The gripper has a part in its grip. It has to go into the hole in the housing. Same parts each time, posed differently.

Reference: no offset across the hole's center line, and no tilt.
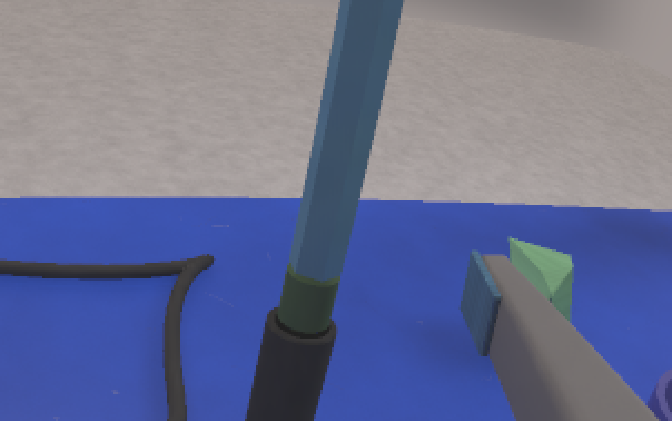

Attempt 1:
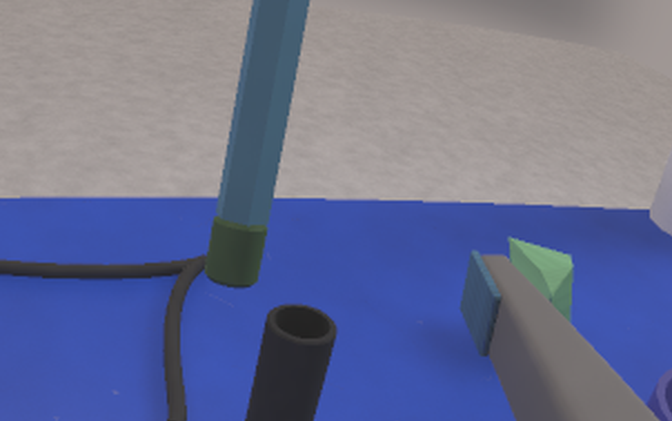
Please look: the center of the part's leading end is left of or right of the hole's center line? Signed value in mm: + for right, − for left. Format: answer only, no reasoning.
-15.6
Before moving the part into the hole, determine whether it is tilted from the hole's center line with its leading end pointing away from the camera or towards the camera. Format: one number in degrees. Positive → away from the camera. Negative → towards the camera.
-13
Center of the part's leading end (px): [230, 280]
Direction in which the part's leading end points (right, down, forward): [-0.16, 0.93, 0.32]

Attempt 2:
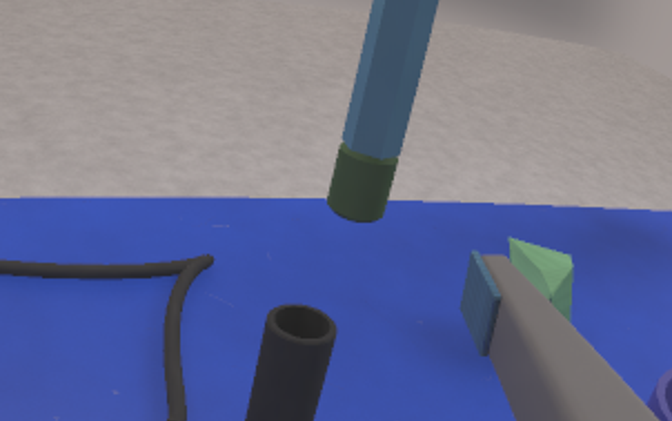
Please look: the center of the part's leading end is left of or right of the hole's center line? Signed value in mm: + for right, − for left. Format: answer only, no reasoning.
4.7
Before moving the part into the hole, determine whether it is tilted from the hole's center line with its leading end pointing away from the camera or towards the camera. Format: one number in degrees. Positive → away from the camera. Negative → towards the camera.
-1
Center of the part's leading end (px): [354, 212]
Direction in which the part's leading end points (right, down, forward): [-0.15, 0.85, 0.51]

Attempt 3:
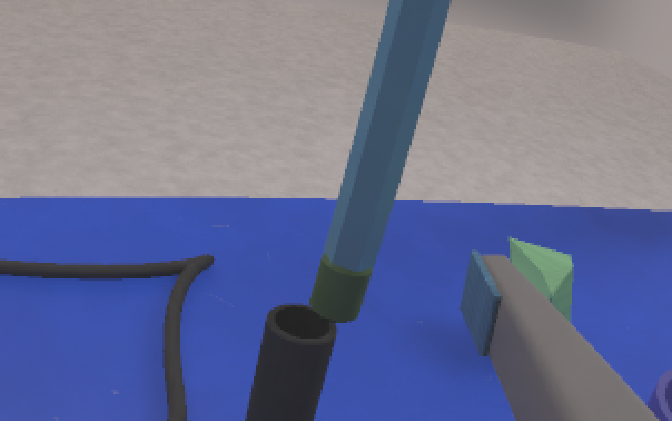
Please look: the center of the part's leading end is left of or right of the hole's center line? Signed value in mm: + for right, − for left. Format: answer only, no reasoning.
5.5
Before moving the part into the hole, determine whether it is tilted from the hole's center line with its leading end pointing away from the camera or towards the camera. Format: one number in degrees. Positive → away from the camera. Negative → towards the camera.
-1
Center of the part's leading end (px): [332, 311]
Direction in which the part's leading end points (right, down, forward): [-0.18, 0.84, 0.51]

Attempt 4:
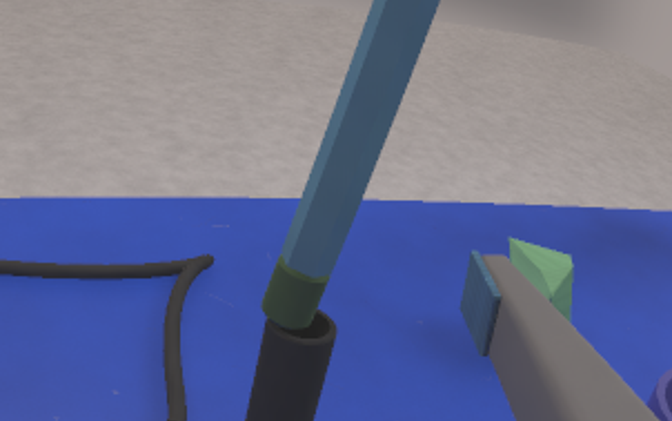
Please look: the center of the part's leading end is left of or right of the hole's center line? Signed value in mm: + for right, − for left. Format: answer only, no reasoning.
-3.7
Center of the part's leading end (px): [284, 316]
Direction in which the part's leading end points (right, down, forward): [-0.27, 0.82, 0.51]

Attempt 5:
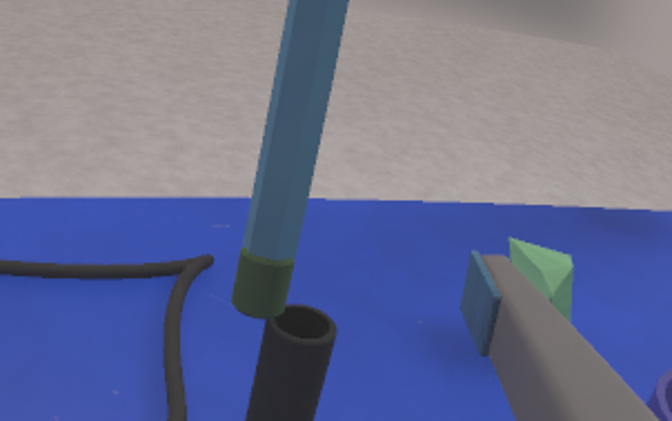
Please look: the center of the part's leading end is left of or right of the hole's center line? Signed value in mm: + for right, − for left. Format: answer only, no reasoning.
-9.4
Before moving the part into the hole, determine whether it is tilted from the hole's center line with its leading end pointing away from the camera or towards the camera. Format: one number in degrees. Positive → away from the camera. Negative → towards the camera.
-7
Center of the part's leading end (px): [256, 309]
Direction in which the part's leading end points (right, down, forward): [-0.16, 0.90, 0.41]

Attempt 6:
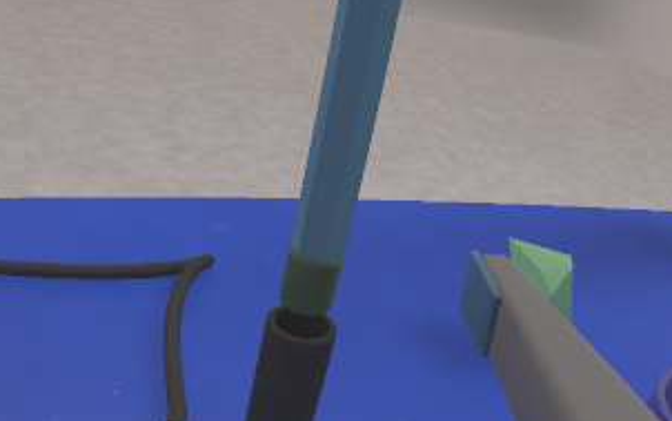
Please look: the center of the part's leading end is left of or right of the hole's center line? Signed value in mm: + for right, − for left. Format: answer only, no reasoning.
-0.3
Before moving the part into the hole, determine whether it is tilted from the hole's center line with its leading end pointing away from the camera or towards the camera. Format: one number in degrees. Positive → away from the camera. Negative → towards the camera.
0
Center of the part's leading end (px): [304, 304]
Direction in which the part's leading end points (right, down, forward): [-0.13, 0.84, 0.52]

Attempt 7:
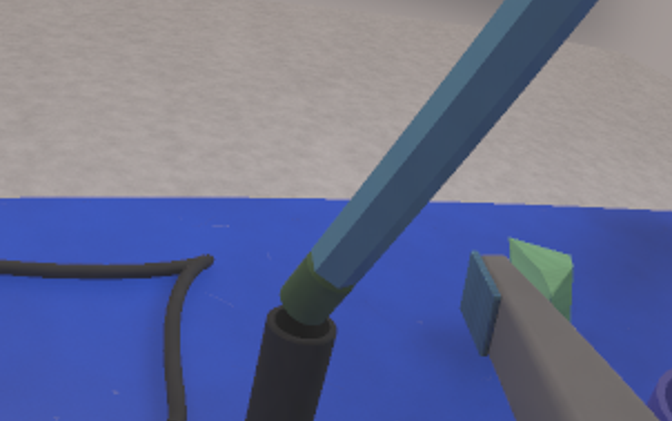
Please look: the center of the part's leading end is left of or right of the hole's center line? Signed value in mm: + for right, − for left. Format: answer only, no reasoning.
-0.9
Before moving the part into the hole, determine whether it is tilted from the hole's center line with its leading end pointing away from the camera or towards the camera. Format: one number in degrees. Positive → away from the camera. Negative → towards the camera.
14
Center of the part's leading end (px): [301, 305]
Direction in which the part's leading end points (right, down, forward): [-0.40, 0.58, 0.71]
